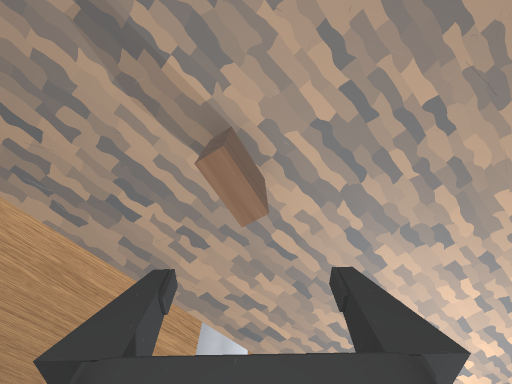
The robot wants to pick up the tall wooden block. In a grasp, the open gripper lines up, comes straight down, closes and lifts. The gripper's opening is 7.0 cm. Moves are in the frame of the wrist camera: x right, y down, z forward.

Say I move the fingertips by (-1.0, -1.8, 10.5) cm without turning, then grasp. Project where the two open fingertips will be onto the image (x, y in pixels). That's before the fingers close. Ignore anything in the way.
(204, 215) and (283, 214)

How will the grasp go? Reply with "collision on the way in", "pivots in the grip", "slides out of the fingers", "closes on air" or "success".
slides out of the fingers
